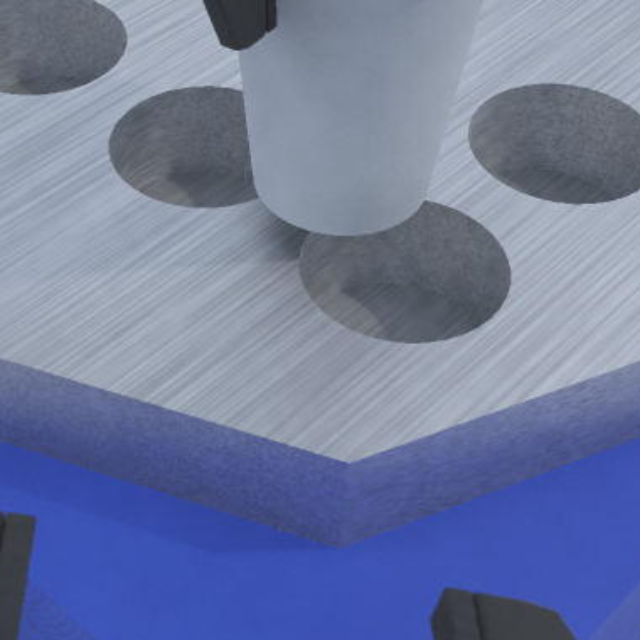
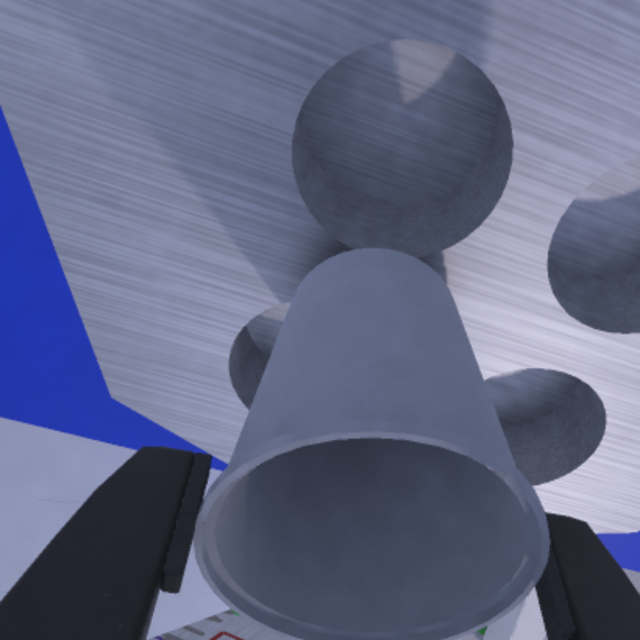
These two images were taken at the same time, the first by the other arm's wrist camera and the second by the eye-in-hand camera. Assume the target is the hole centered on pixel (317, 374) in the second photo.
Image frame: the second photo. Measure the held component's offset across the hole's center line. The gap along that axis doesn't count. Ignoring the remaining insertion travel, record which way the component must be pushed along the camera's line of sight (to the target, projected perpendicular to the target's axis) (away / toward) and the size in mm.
Away, 18.6 mm
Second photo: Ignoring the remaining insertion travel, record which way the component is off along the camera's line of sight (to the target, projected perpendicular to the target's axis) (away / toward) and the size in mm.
Toward, 18.6 mm
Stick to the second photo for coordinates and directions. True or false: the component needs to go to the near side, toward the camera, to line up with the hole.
False
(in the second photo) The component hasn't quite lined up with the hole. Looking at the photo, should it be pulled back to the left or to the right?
It should be pulled back to the left.
